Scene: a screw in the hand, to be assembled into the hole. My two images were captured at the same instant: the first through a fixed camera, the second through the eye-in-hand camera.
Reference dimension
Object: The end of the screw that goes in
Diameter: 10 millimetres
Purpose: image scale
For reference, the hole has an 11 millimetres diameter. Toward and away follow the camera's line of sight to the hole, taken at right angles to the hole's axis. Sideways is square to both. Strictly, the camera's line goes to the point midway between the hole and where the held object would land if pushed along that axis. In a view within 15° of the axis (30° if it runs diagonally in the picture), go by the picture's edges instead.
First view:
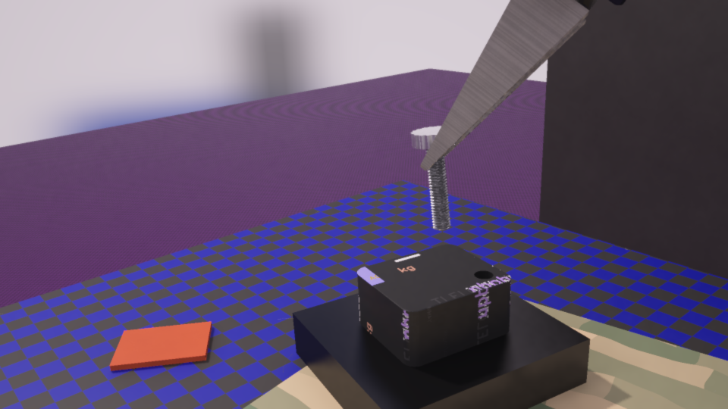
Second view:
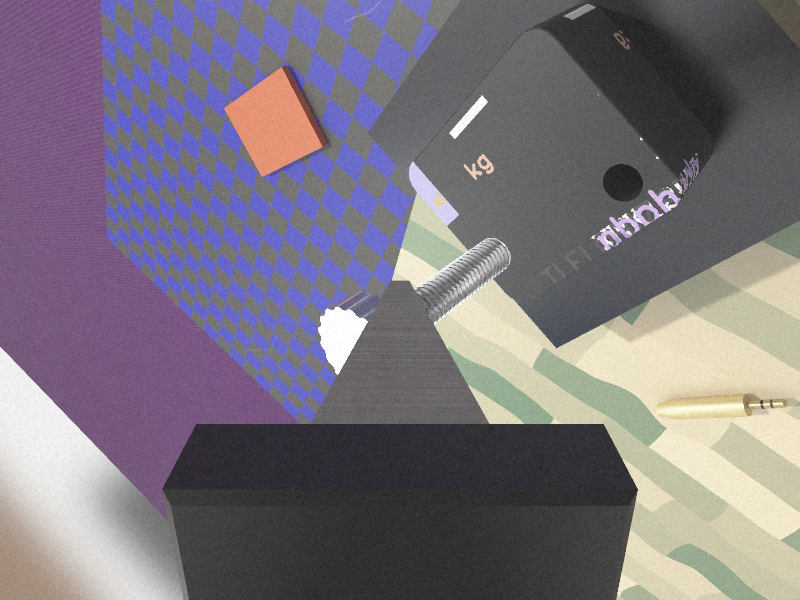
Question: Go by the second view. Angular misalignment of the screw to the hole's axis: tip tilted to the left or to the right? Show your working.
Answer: Tip at (496, 253)
20 mm back along its center line: (452, 285)
If it were straight, that would be at (458, 289)
The difference has a component of 7.4 px to the left
At about 3.98 px/mm, that's 7.4 / 3.98 = 1.9 mm
Its rear end leans asin(1.9 / 20) = 5° that way, so its tip points to the right
So: right

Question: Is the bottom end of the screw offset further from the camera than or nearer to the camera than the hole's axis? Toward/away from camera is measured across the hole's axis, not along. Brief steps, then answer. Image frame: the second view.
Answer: The second view: tip at (496, 253), hole at (622, 183)
The first view: tip at (441, 227), hole at (483, 274)
Let g be the gap along the axis, d the offset away from the second view's camera, and s the offset to the right in the second view
s ≈ -11.5 mm
In the second view it looks 34.0 mm out along the axis: 0.48 g + 0.88 d + 0.06 s = 34.0
In the first view it looks 25.3 mm out along the axis: 0.9 g - 0.32 d - 0.31 s = 25.3
Solving: g = 32.0 mm, d = 22.0 mm
So: further

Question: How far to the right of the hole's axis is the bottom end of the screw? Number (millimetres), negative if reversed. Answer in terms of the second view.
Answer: -11.5
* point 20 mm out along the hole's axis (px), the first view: (484, 243)
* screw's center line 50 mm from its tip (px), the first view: (433, 139)
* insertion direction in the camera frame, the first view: [0.05, 0.94, 0.35]
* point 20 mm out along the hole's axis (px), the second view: (595, 213)
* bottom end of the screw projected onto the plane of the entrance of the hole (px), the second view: (546, 205)
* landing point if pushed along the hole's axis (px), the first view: (442, 279)

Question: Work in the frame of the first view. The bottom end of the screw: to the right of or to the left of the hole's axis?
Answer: left
